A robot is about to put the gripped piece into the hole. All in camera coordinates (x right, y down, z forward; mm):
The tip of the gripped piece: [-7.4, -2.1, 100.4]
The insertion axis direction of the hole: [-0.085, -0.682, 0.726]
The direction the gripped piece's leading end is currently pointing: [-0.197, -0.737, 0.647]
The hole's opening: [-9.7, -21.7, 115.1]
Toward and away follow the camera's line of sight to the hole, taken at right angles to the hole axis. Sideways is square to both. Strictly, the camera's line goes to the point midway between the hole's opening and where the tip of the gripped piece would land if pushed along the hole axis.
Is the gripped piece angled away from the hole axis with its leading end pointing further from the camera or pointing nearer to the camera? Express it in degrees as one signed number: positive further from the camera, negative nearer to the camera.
-5.4

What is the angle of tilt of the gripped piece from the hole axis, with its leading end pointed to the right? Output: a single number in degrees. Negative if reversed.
-6.6

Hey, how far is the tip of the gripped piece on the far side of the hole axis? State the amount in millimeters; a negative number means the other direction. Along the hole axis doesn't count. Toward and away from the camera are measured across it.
4.2

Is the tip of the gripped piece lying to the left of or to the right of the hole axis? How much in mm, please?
right, 0.3 mm
